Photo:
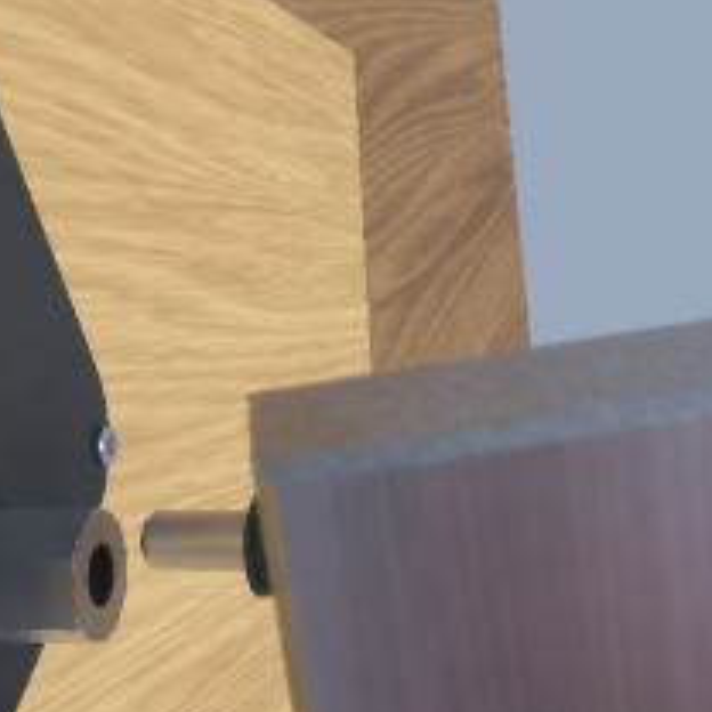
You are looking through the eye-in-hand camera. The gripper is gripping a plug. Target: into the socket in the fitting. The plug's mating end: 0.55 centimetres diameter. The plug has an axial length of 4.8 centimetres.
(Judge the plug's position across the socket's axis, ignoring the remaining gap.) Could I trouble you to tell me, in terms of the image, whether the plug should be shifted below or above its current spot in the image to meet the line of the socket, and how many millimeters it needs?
Below, 3.2 mm
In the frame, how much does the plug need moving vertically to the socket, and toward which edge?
3.2 mm, toward the bottom edge
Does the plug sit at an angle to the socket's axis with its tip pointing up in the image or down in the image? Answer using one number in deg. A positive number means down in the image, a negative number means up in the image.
-2
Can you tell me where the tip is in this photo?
x=148, y=539
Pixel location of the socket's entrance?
x=100, y=575
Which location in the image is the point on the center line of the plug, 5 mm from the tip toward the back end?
x=199, y=540
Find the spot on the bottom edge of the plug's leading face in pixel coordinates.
x=147, y=560
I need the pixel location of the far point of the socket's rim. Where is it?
x=114, y=574
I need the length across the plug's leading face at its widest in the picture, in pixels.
42
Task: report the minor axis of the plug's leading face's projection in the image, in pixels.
16
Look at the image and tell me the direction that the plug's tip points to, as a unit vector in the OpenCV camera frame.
[-0.96, 0.04, 0.26]
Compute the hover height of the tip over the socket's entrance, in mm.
5.2
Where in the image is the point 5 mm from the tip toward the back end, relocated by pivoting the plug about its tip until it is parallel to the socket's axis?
x=199, y=538
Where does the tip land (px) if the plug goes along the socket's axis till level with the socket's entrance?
x=97, y=539
